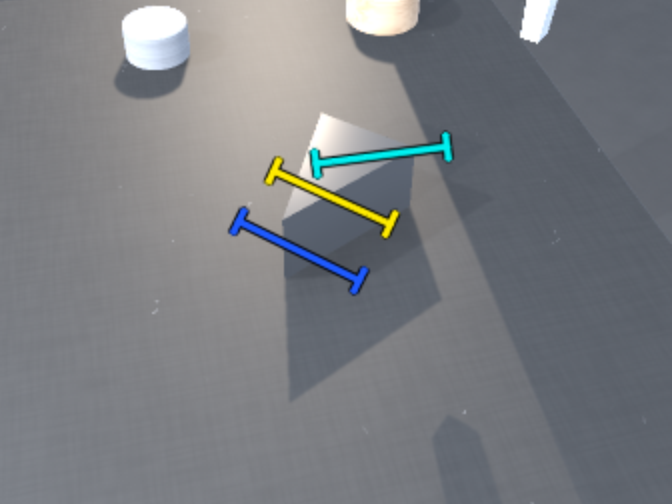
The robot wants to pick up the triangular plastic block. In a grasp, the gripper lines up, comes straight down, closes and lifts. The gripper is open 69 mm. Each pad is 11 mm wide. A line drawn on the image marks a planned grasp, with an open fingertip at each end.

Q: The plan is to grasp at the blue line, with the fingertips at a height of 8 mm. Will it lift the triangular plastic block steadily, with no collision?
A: Yes
